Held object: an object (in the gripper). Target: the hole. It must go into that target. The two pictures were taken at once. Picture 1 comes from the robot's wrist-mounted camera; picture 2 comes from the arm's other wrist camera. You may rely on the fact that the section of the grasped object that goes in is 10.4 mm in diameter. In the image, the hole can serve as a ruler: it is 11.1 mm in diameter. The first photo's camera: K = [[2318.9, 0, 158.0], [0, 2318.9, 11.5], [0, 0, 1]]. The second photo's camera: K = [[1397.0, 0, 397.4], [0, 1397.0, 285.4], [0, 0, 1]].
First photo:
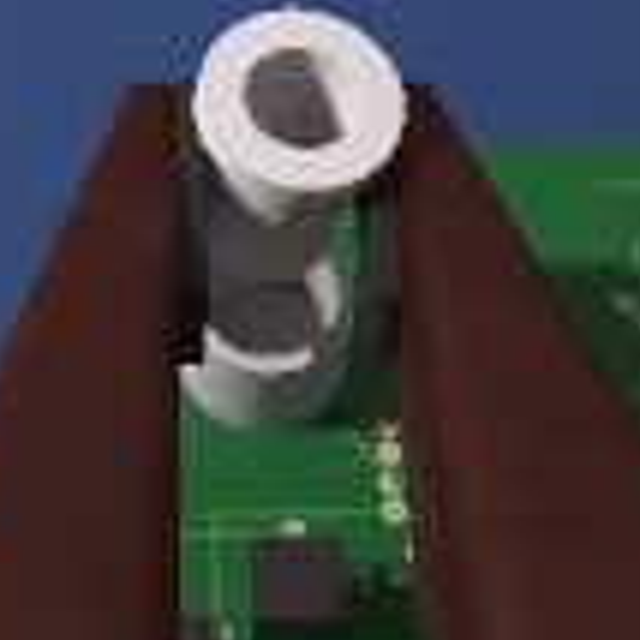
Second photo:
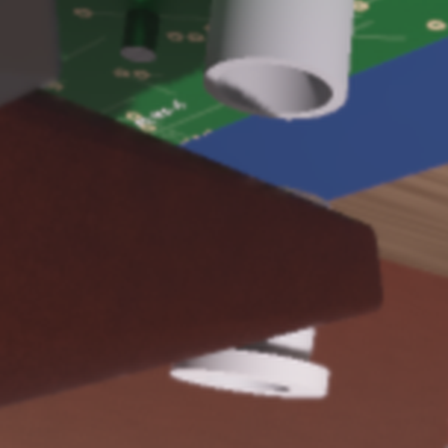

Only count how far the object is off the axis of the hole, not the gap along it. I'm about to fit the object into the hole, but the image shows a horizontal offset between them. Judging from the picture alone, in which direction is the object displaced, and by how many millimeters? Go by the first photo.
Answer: Left, 0.8 mm.
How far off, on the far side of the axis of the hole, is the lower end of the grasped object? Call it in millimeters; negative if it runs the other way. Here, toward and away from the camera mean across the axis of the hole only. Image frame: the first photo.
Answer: +0.6
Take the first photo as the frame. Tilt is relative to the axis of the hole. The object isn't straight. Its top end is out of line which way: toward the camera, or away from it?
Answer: away
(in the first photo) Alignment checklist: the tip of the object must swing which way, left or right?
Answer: right
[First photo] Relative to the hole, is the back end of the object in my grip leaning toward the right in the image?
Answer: Yes
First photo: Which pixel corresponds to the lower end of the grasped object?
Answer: [263, 218]
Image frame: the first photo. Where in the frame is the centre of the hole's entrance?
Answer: [267, 290]
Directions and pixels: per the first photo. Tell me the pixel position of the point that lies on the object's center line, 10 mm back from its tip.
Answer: [284, 151]
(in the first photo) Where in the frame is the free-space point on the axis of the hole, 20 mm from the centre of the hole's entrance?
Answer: [279, 169]
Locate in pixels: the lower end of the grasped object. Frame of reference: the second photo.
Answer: [275, 199]
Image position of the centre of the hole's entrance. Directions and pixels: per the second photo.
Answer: [274, 89]
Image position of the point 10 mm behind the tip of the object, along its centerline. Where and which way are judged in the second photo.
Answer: [259, 305]
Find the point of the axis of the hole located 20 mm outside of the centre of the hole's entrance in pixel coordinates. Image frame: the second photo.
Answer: [255, 291]
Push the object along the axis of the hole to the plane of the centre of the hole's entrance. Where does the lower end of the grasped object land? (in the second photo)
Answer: [285, 90]
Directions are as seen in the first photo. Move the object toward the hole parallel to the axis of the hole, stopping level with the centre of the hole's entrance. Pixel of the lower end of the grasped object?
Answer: [258, 282]
